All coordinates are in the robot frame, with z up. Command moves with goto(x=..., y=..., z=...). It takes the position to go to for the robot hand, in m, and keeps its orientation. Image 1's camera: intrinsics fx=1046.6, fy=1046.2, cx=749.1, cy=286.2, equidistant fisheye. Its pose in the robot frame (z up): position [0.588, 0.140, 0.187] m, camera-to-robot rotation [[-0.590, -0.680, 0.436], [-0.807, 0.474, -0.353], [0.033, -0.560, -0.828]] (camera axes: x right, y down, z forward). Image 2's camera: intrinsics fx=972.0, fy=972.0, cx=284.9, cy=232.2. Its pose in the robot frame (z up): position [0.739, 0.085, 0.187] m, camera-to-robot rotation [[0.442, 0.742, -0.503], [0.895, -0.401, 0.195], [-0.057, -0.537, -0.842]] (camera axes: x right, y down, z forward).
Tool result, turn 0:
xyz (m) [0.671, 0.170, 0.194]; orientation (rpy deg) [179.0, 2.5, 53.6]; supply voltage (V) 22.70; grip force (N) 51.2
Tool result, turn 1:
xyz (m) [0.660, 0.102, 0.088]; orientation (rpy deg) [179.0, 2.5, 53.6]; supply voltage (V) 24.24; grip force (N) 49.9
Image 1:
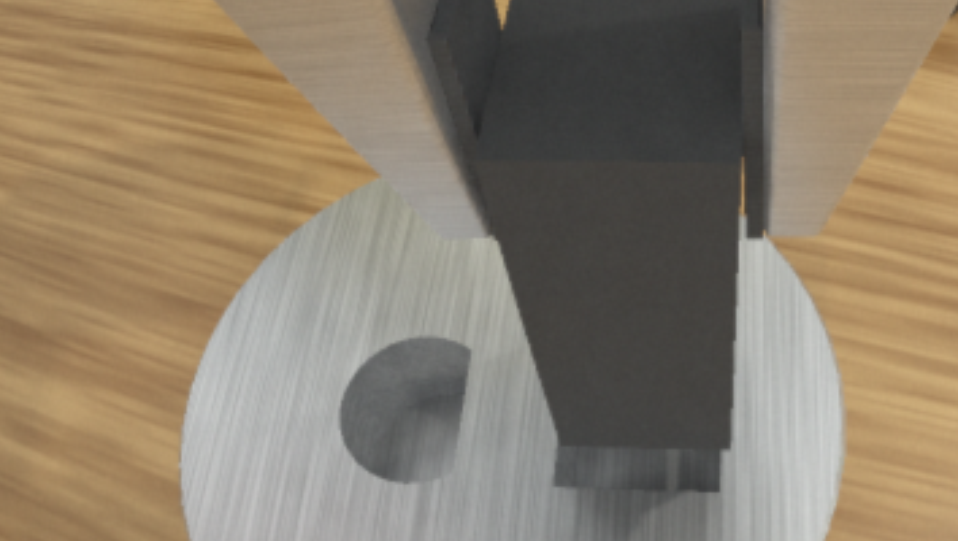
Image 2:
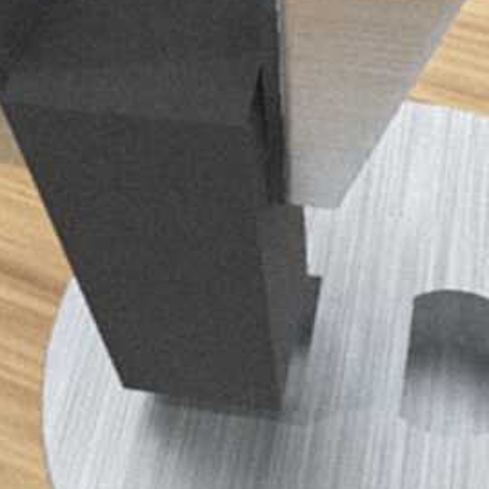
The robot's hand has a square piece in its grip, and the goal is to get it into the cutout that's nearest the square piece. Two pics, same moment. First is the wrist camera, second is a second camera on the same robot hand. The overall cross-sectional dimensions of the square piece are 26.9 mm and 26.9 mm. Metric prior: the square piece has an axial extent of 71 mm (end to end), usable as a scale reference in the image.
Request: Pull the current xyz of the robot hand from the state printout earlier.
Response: [0.660, 0.102, 0.088]

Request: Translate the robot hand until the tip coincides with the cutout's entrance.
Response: goto(x=0.658, y=0.106, z=0.080)

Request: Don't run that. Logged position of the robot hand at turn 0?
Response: [0.671, 0.170, 0.194]

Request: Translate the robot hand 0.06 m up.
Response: goto(x=0.660, y=0.102, z=0.148)
